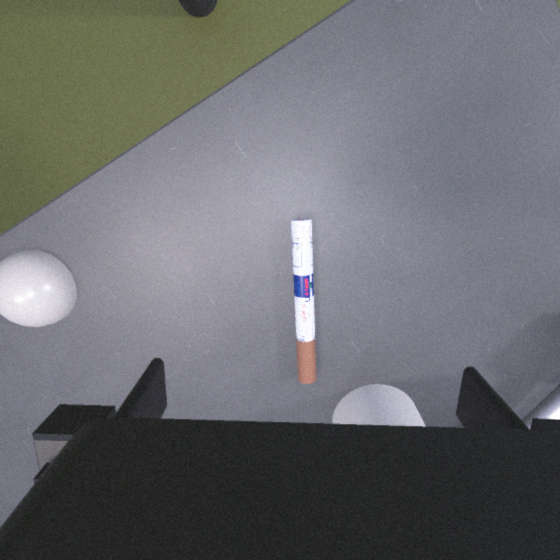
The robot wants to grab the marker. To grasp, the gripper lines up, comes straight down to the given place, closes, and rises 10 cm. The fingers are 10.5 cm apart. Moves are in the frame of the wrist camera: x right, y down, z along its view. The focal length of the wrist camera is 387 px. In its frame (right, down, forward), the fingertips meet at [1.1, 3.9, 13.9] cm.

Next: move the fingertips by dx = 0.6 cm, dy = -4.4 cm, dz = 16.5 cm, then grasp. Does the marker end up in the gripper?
No.
